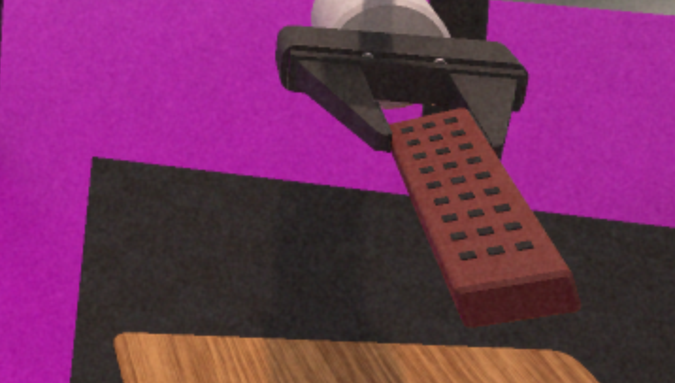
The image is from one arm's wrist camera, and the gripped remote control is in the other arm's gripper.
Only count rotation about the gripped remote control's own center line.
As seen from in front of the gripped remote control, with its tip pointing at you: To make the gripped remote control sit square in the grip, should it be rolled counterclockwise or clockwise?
Clockwise
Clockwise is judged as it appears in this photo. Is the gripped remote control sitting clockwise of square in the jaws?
No
